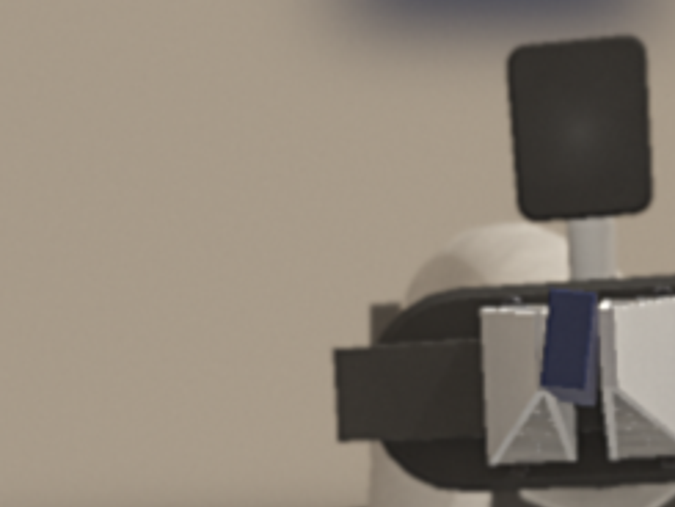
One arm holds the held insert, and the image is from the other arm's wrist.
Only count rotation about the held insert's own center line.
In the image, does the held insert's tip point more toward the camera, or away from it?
toward
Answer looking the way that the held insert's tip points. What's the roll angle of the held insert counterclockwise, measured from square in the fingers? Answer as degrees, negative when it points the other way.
8.7
